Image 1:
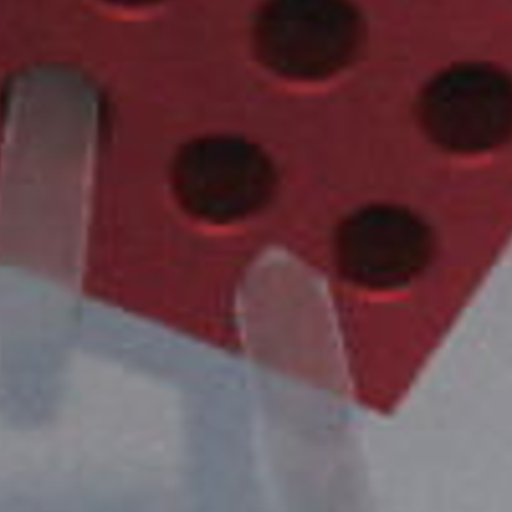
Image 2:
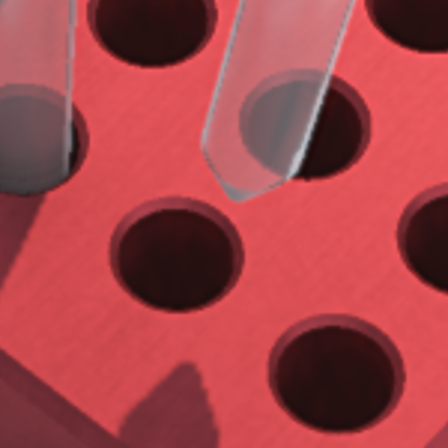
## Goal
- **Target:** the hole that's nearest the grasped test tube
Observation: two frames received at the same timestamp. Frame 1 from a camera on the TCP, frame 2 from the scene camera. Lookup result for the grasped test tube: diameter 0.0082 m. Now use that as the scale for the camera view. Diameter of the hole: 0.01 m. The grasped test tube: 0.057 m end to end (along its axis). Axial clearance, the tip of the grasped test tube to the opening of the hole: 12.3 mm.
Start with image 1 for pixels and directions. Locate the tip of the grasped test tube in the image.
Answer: [272, 254]
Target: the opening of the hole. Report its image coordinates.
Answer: [221, 184]
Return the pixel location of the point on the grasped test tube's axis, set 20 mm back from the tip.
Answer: [300, 387]
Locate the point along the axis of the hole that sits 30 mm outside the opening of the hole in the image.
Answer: [223, 369]
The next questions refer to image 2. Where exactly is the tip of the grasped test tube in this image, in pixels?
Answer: [237, 191]
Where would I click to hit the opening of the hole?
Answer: [176, 254]
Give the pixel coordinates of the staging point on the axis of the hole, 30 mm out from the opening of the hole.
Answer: [196, 58]
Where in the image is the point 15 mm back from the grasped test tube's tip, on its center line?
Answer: [267, 96]
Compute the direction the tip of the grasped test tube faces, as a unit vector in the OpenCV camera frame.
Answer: [-0.07, 0.43, 0.90]
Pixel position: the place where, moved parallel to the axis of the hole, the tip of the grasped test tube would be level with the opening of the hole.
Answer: [228, 267]
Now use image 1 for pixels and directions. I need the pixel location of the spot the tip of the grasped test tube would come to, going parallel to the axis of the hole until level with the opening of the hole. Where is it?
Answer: [269, 185]
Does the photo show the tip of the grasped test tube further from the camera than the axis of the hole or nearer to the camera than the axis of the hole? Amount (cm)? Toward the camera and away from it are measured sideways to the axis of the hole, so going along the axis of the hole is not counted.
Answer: 0.02 cm further
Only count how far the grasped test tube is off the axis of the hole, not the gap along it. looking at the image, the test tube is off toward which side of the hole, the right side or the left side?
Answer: the right side
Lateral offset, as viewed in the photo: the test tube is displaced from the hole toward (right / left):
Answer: Right
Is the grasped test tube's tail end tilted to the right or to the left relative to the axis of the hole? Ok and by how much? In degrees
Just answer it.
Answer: 5° right
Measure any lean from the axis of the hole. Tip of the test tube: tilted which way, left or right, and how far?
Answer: 5° to the left
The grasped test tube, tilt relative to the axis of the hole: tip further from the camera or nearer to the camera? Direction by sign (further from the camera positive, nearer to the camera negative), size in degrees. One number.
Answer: -1
